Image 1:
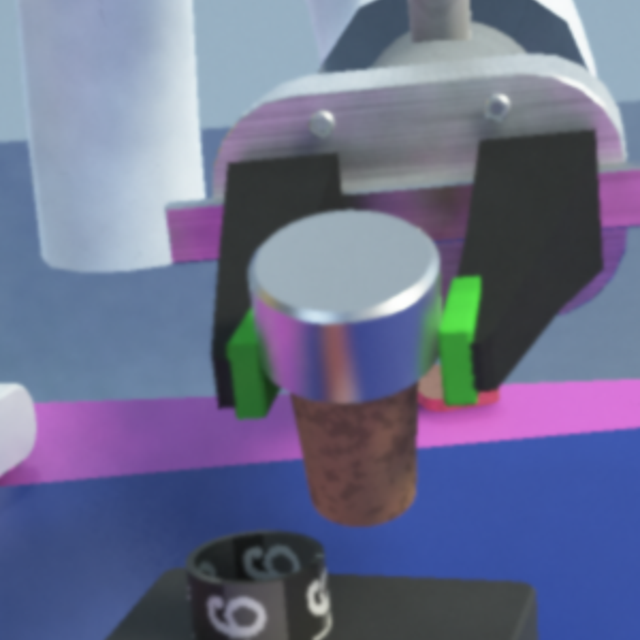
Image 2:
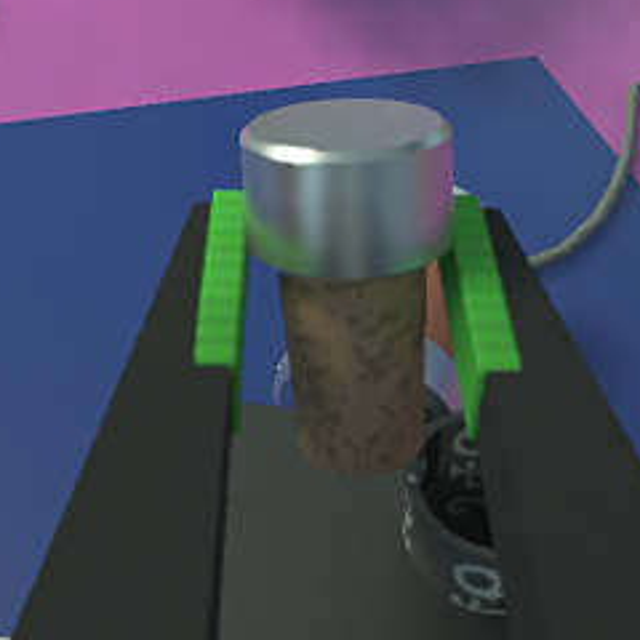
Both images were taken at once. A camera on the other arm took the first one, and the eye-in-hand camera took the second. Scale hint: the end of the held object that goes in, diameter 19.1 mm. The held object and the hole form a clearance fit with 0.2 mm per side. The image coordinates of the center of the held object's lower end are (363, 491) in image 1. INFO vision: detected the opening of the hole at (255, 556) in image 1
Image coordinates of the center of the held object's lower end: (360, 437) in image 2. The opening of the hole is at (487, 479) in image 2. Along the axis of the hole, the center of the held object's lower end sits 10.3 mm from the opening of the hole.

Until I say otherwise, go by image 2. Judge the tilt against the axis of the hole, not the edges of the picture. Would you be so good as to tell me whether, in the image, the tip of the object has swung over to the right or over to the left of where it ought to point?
It has swung 6° over to the right.
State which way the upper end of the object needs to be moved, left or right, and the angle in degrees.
Right, 6 degrees
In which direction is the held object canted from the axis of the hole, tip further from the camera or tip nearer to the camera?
nearer
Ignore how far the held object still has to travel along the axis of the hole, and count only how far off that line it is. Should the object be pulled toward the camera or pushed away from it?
pushed
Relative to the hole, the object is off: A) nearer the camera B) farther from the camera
A
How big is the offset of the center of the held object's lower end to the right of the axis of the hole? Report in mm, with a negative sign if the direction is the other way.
-17.3
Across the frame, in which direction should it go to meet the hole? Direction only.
right
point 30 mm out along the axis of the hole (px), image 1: (237, 375)
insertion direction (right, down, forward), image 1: [0.09, 0.93, 0.36]
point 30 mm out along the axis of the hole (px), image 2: (507, 325)
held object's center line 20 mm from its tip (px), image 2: (353, 295)
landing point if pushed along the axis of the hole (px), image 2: (359, 485)
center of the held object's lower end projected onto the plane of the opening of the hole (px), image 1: (367, 552)
